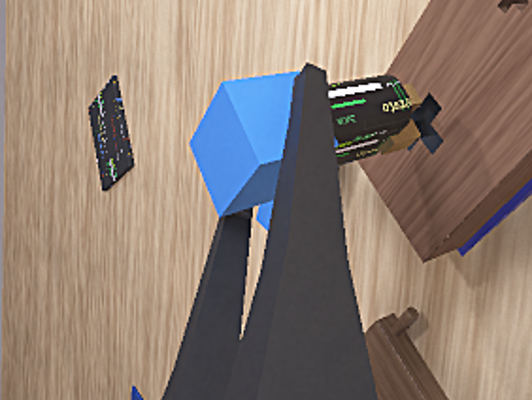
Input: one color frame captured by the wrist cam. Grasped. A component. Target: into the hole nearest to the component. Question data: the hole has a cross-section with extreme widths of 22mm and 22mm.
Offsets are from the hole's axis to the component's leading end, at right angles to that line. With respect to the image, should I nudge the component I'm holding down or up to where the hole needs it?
down

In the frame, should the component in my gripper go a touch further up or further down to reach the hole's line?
down

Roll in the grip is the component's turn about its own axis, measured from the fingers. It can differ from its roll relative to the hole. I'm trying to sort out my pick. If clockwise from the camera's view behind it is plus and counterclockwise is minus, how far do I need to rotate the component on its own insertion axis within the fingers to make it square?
-6°

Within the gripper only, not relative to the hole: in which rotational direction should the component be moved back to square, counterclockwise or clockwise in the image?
Counterclockwise

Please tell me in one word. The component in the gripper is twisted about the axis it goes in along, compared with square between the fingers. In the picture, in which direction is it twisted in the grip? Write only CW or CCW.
CW

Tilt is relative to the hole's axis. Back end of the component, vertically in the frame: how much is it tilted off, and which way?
3°, down

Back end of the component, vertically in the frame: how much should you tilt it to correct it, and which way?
3°, up

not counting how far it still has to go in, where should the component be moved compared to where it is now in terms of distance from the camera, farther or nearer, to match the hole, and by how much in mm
farther, 7 mm

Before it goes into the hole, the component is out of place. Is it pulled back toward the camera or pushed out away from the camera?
Pulled back

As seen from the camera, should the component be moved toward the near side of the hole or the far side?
far

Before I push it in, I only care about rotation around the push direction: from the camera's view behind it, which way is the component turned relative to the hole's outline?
Clockwise

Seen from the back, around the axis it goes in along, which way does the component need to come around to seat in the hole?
Counterclockwise

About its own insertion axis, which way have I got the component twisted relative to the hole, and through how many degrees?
Clockwise, through 10 degrees.
